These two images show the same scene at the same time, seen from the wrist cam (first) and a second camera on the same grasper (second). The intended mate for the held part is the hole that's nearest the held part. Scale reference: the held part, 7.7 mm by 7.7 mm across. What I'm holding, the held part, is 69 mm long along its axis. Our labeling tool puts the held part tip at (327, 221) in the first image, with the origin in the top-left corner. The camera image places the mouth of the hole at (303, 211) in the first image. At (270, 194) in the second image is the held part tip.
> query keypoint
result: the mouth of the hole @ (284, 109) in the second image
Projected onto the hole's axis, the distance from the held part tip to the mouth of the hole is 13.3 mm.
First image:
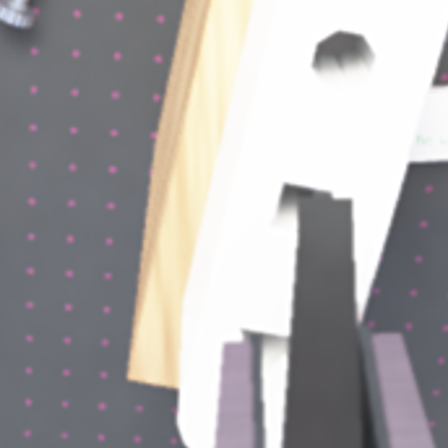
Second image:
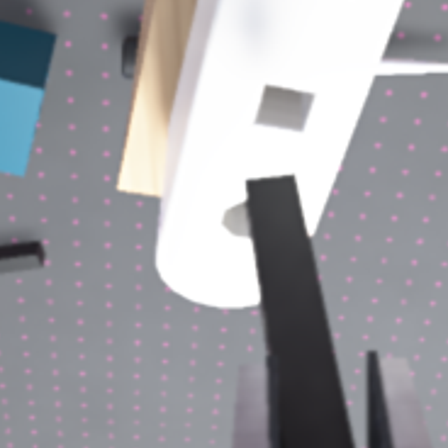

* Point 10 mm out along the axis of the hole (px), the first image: (308, 242)
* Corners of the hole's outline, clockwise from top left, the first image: (283, 182), (335, 192), (322, 239), (271, 229)
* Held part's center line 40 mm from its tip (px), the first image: (323, 398)
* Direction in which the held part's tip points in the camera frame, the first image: [0.10, -0.33, 0.94]
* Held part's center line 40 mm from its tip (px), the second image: (314, 435)
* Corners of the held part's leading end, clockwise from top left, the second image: (243, 177), (296, 171), (297, 210), (245, 215)
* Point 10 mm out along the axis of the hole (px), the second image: (286, 153)
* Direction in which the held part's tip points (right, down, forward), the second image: [-0.10, -0.62, 0.77]
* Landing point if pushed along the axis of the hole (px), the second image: (269, 133)
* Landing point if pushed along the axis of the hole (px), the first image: (317, 182)

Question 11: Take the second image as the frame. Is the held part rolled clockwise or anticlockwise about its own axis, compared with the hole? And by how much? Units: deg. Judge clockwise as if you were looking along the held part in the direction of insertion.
Anticlockwise, 16°

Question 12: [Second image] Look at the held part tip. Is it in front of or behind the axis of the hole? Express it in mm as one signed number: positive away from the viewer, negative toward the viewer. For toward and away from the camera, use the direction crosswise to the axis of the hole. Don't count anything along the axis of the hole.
4.8

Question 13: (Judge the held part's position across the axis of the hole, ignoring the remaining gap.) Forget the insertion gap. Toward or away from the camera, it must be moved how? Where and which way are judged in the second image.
Toward the camera

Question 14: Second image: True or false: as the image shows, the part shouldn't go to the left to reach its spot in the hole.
True

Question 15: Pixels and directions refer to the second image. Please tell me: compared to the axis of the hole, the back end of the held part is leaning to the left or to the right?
Right

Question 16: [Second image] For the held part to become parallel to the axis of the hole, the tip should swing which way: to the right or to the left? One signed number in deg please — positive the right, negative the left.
6

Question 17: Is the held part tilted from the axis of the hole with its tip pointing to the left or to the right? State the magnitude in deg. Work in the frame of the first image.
Right, 6°

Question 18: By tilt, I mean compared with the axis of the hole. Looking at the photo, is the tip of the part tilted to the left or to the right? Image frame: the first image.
To the right.
